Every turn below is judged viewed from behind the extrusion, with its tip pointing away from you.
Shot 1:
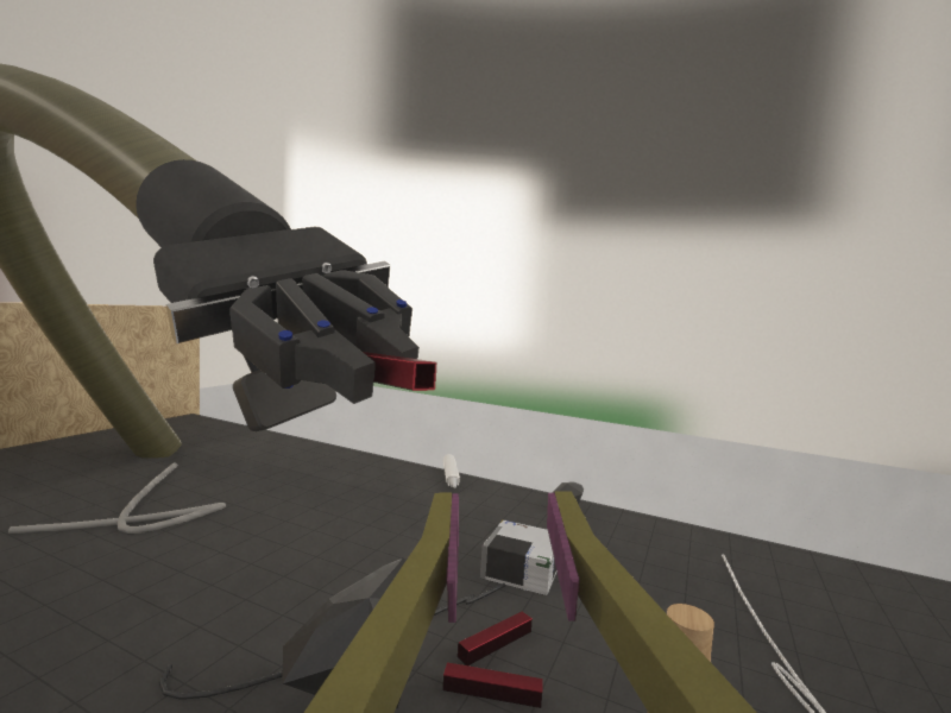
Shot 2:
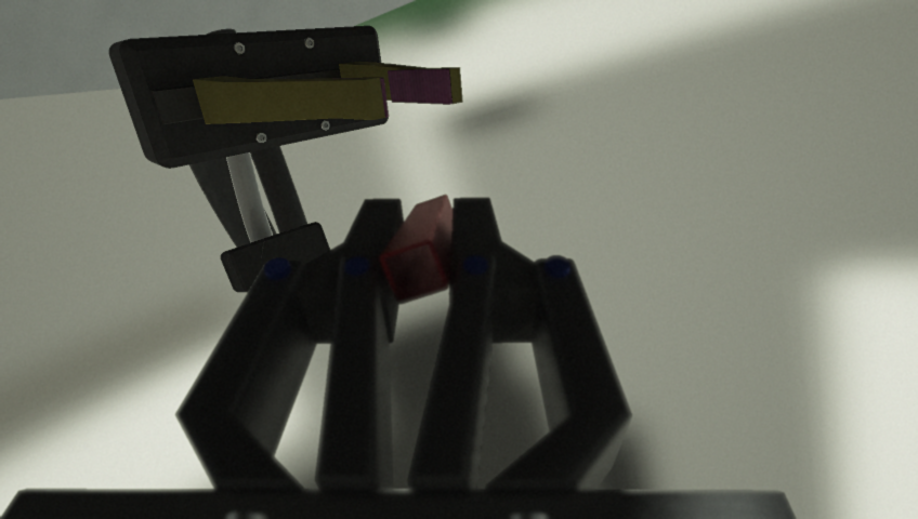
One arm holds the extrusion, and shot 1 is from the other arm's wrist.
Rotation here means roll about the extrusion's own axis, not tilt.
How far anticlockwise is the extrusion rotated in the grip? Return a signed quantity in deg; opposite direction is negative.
18
